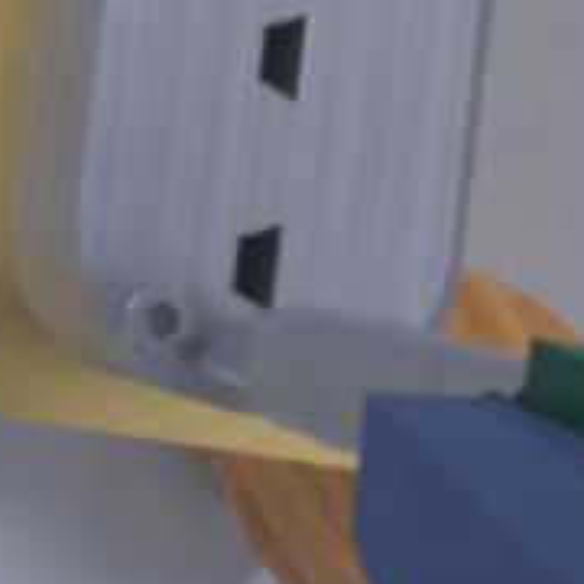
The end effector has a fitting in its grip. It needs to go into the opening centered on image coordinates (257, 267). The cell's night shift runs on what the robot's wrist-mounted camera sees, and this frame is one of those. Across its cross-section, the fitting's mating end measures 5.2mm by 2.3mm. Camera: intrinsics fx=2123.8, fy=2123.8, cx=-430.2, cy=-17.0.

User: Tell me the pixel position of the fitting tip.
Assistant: (232, 342)

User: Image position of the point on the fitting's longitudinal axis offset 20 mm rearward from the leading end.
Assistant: (353, 382)

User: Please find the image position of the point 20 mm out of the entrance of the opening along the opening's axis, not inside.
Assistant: (393, 285)

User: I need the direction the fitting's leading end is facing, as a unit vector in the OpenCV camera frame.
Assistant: [-0.03, 0.05, 1.00]

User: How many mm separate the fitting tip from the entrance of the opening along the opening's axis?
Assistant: 1.7 mm

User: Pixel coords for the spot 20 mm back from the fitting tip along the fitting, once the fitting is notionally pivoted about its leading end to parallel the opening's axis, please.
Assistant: (366, 372)

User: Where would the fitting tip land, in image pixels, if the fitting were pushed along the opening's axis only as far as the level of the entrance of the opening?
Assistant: (222, 340)

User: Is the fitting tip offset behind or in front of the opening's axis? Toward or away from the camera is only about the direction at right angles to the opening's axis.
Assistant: in front

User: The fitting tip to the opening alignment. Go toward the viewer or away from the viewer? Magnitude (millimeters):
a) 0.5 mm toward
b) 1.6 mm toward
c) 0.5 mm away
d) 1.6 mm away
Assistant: d

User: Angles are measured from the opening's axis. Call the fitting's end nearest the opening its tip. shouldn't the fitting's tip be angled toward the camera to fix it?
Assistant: yes

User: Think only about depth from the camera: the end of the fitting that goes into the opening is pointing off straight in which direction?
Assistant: Away from the camera

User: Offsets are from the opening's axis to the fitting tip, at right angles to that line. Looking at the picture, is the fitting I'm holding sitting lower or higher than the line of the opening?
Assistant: lower

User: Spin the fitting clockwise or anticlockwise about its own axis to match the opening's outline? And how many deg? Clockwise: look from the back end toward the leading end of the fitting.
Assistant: clockwise, 1 degree

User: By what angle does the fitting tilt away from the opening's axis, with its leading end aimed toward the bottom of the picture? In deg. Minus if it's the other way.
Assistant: -2

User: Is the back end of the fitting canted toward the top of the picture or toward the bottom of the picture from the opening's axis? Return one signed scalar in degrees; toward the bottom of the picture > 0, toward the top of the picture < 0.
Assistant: 2
